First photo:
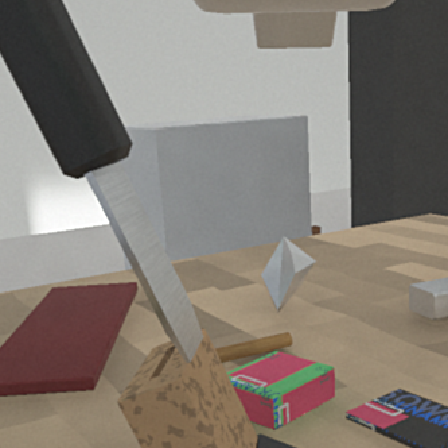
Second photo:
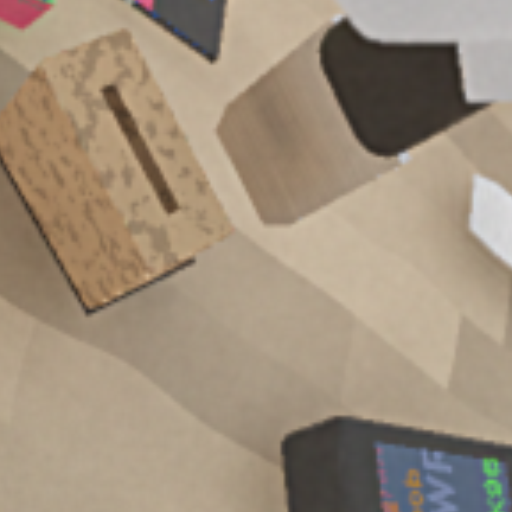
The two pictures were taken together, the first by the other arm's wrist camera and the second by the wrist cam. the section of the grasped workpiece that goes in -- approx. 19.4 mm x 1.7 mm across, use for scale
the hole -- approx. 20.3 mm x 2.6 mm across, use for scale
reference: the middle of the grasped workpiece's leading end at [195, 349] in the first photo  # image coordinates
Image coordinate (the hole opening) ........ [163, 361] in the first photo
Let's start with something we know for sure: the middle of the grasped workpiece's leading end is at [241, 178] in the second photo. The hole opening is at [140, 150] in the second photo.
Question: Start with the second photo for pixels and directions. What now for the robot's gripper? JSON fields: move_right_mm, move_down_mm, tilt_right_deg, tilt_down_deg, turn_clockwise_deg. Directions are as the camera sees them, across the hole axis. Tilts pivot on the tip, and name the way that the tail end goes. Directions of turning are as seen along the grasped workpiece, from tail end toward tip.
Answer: {"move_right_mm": -15.3, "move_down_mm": -2.5, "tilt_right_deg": 1, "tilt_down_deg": 0, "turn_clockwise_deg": 0}
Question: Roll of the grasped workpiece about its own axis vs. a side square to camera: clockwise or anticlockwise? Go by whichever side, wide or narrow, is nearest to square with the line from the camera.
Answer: Clockwise
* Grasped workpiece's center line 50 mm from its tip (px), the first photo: [88, 138]
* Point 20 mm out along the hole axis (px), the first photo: [126, 286]
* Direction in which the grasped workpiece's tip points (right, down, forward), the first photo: [0.42, 0.88, 0.21]
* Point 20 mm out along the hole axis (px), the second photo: [188, 110]
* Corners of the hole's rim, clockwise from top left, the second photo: [99, 88], [113, 82], [181, 209], [167, 215]
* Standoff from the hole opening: 0.003 m
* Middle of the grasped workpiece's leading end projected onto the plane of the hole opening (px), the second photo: [235, 182]
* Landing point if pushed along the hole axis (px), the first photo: [200, 359]
